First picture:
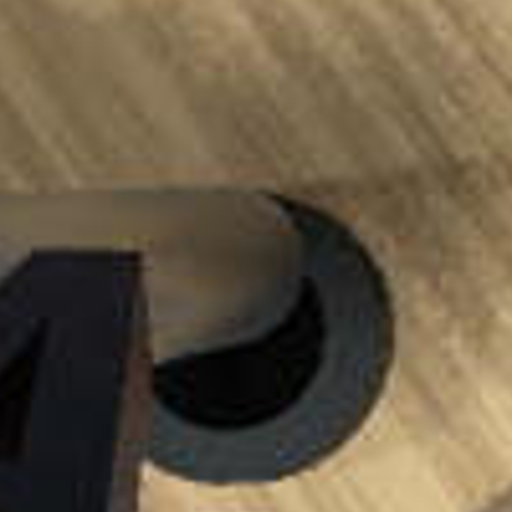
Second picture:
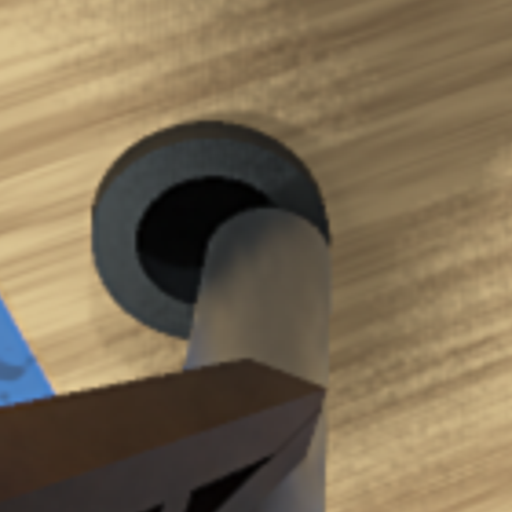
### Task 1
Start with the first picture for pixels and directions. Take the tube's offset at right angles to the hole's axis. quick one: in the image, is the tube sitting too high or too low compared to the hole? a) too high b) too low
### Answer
a
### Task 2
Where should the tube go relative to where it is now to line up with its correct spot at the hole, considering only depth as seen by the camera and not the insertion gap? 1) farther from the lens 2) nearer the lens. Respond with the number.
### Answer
2
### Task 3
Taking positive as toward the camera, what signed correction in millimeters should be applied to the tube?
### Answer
+1 mm
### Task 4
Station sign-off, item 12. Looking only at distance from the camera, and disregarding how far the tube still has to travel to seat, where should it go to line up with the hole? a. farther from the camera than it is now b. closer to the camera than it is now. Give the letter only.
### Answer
b
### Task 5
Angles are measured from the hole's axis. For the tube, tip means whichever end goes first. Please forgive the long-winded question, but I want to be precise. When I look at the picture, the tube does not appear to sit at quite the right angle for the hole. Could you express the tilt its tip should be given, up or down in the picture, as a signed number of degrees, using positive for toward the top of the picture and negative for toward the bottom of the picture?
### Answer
-6°
